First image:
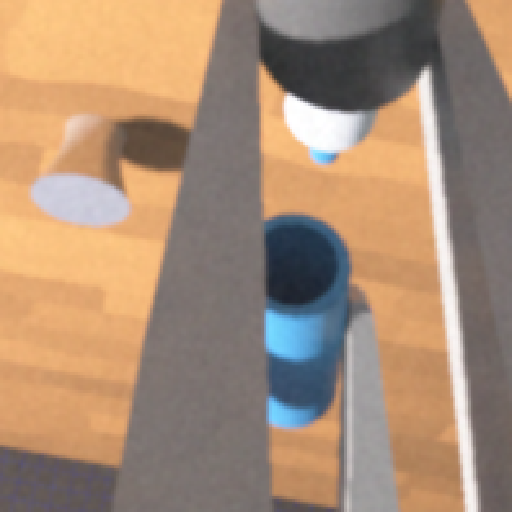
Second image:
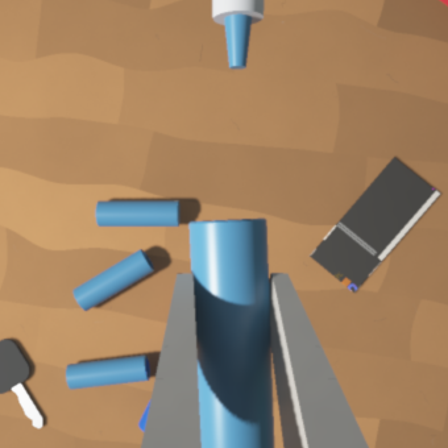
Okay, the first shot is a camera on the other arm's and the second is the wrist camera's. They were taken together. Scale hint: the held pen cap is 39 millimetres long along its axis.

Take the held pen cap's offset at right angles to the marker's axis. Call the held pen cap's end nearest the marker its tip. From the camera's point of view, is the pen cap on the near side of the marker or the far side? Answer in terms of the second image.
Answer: The near side.

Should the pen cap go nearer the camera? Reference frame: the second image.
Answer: No

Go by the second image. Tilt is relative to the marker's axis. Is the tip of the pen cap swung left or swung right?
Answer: It's swung left.

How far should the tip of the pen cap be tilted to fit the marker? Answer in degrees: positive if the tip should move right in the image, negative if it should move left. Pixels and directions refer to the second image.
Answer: +3°

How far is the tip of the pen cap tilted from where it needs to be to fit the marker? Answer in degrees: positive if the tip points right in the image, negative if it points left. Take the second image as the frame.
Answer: -3°

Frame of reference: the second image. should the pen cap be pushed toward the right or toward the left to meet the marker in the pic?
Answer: toward the right
